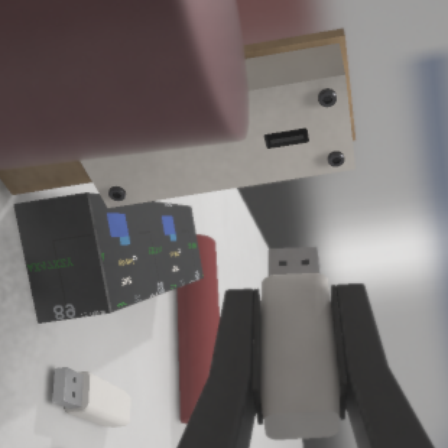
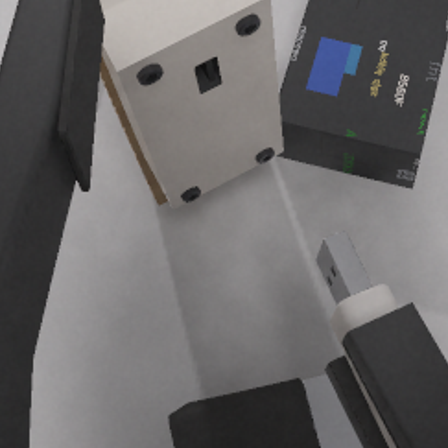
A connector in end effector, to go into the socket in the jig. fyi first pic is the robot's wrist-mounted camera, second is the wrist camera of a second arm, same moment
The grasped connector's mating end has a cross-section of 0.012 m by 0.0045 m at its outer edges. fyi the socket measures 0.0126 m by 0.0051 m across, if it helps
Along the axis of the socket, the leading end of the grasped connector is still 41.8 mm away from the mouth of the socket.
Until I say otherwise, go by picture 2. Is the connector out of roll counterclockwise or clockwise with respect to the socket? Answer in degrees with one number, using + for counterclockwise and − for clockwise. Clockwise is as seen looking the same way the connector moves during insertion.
-8
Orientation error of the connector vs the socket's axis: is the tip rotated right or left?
Right
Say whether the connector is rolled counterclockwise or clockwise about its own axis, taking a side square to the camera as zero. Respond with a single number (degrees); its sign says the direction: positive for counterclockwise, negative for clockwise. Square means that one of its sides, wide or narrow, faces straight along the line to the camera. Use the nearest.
-15
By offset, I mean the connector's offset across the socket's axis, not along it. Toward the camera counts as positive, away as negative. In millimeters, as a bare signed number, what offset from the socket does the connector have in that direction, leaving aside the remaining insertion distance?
-1.0
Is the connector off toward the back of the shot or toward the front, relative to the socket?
Toward the back
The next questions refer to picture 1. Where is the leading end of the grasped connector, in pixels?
(293, 254)
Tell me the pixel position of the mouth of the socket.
(286, 138)
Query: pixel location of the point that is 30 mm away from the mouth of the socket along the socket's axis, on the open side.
(291, 211)
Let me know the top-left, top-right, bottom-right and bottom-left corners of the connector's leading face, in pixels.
(268, 248), (318, 245), (318, 259), (269, 262)
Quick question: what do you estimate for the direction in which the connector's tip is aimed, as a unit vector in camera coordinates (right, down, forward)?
[-0.06, -0.70, 0.71]
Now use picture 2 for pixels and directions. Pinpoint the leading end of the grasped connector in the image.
(330, 244)
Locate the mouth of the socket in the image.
(208, 75)
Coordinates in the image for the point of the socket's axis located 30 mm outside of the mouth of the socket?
(283, 200)
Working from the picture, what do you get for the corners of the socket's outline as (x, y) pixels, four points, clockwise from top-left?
(193, 67), (216, 55), (222, 83), (200, 94)
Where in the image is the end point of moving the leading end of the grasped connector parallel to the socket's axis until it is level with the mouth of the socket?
(222, 69)
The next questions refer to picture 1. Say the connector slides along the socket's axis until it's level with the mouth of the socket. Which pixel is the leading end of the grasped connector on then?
(286, 147)
